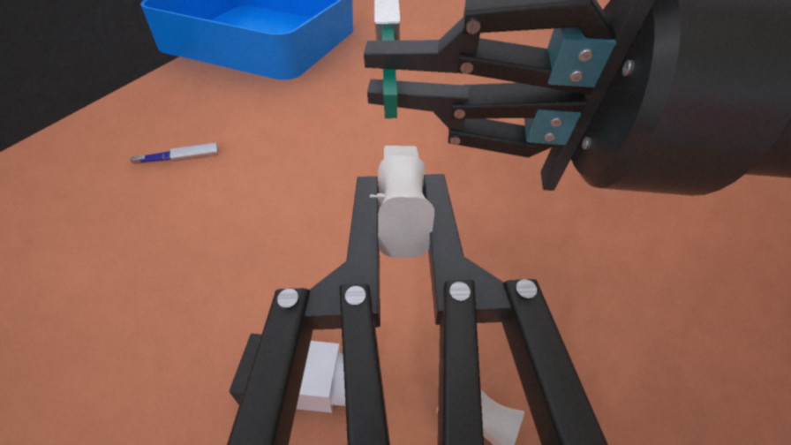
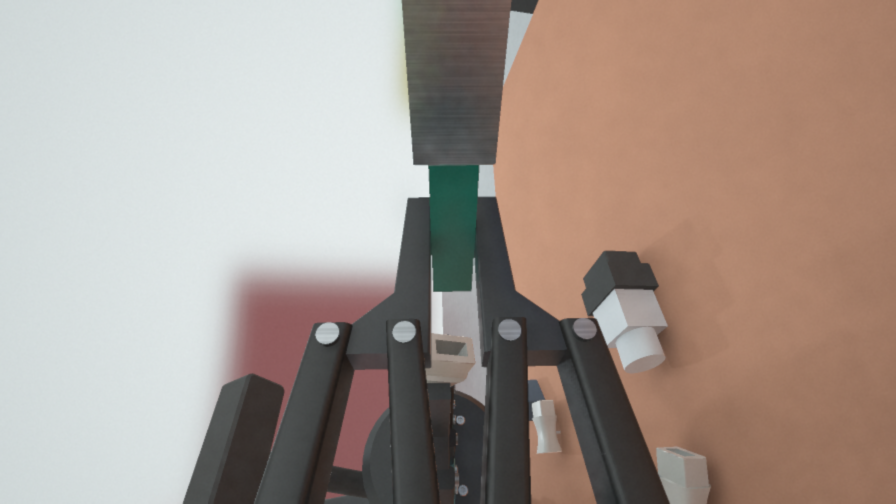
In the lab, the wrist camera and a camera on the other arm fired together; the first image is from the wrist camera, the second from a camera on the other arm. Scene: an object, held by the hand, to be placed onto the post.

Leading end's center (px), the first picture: (399, 168)
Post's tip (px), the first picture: (390, 107)
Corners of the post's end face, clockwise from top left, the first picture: (383, 95), (397, 94), (397, 118), (384, 118)
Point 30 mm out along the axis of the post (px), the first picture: (393, 166)
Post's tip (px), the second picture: (452, 284)
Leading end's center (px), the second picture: (451, 348)
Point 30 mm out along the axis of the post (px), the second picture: (451, 341)
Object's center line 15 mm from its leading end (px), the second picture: (437, 369)
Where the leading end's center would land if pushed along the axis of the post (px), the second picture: (452, 290)
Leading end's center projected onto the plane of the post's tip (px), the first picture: (396, 106)
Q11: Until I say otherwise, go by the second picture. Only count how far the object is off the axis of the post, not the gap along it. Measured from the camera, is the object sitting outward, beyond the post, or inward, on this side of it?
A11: Inward
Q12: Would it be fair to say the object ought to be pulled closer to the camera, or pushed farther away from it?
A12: pushed
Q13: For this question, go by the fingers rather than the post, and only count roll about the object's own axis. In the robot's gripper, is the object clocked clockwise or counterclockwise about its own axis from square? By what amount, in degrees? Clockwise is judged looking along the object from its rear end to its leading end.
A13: 4 degrees clockwise
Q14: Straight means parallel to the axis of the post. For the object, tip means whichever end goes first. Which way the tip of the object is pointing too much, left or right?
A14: It points too much to the right.
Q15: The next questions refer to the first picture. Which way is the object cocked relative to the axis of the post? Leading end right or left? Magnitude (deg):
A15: 1 degree left
